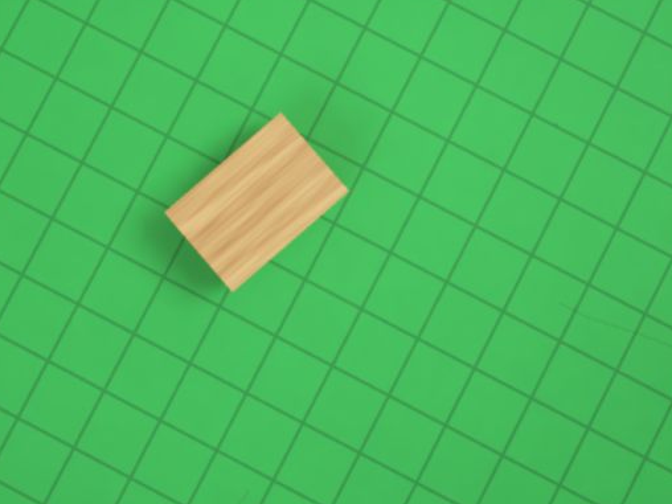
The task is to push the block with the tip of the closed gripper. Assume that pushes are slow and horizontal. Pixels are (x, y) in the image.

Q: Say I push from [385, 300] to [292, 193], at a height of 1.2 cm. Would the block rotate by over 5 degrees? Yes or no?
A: Yes
